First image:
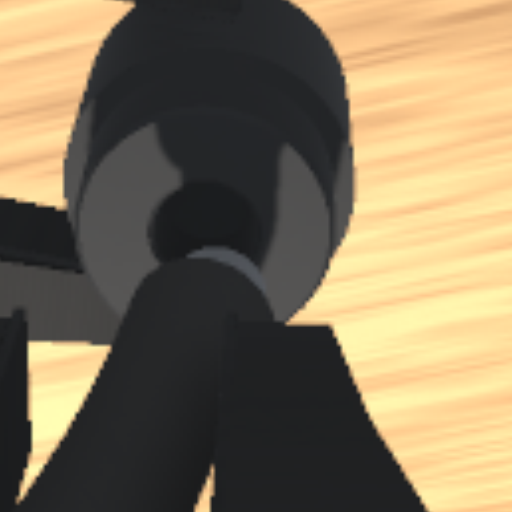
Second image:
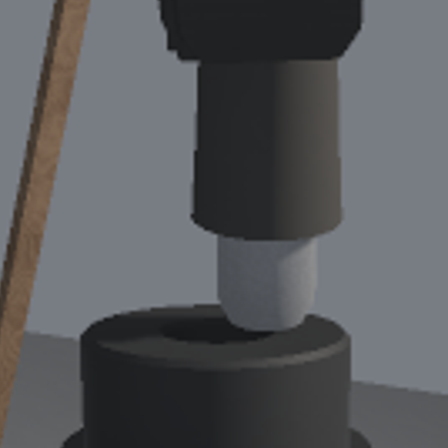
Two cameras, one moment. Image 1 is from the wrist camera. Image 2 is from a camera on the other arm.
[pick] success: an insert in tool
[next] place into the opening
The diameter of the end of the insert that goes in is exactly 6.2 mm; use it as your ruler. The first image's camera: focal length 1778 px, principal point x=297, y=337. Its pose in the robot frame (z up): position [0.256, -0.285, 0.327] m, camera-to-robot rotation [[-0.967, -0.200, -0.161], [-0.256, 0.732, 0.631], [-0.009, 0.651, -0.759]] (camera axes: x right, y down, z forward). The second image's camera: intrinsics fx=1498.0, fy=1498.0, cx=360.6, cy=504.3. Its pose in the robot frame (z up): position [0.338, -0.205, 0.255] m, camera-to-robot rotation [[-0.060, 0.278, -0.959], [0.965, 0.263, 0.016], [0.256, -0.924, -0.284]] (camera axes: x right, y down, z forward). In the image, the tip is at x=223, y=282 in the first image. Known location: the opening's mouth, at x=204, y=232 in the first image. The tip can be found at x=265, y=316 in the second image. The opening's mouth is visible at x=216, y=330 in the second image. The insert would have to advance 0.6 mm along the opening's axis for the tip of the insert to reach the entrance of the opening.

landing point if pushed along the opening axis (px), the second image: x=265, y=325
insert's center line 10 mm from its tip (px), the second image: x=267, y=162
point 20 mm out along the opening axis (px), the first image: x=189, y=380
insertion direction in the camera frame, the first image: [0.00, -0.45, 0.89]
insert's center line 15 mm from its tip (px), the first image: x=170, y=388
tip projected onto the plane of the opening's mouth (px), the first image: x=223, y=279
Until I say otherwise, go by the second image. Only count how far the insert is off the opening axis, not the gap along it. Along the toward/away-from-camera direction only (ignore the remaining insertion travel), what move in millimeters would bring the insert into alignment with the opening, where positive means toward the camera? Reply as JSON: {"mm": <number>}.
{"mm": 1.6}
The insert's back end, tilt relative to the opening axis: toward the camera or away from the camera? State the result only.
toward
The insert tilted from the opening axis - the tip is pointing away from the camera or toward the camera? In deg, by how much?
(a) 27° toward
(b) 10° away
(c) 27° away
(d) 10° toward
b
